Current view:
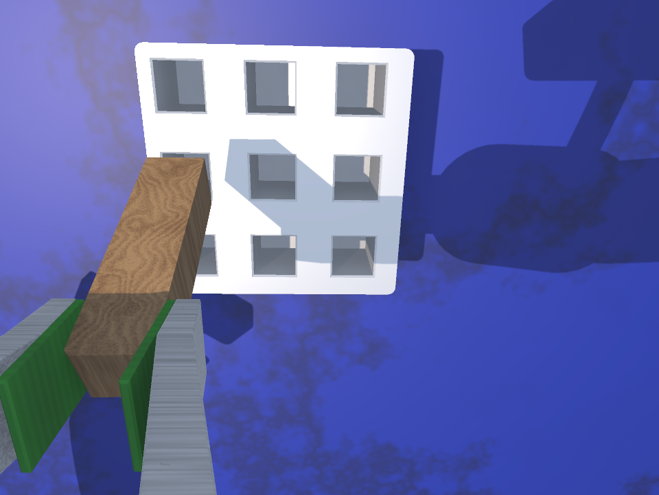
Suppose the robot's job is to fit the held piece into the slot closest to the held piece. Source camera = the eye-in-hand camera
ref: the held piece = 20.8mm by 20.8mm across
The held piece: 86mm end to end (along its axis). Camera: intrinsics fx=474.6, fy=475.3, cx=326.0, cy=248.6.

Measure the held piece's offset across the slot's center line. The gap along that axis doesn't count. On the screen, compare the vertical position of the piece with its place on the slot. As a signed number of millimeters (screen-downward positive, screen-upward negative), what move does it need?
+9.0 mm
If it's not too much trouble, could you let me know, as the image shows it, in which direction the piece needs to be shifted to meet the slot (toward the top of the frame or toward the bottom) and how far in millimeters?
Toward the bottom of the frame, 9.0 mm
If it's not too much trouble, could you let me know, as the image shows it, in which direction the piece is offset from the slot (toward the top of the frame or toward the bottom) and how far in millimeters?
Toward the top of the frame, 9.0 mm
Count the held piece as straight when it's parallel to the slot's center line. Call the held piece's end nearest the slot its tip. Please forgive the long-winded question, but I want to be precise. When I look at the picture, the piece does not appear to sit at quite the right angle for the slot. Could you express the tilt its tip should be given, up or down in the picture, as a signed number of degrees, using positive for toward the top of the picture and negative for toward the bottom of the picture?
-21°
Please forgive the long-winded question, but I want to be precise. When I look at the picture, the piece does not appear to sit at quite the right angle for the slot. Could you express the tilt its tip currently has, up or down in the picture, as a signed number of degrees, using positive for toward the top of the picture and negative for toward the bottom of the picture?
+21°
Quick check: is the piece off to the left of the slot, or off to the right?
It's off to the right.
